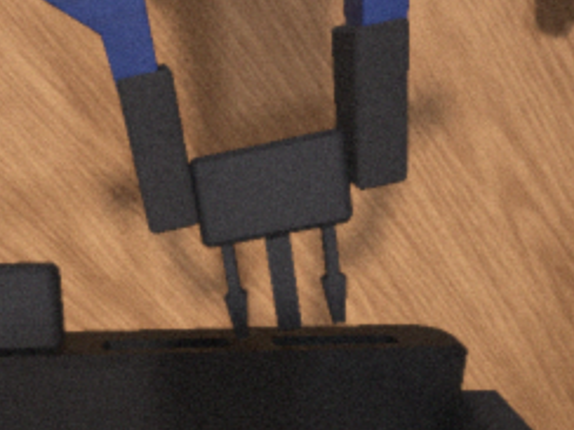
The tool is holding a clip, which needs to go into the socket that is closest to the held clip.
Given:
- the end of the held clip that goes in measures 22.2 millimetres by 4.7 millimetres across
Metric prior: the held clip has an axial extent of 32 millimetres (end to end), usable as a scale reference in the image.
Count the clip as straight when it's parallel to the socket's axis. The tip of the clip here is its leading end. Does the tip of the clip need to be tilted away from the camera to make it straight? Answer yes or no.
no
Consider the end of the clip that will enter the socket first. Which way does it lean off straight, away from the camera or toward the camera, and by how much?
Away from the camera, 3°
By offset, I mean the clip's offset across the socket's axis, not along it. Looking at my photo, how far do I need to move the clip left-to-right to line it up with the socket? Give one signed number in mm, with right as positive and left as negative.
+8.3 mm
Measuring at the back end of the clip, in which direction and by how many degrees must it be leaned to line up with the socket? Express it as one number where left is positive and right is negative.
-10°
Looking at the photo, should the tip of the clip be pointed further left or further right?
It should be pointed further left.
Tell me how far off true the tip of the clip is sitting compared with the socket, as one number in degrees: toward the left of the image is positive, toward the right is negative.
-10°
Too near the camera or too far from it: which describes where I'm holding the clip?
Too near the camera.
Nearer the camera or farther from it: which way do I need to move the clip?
Farther from it.
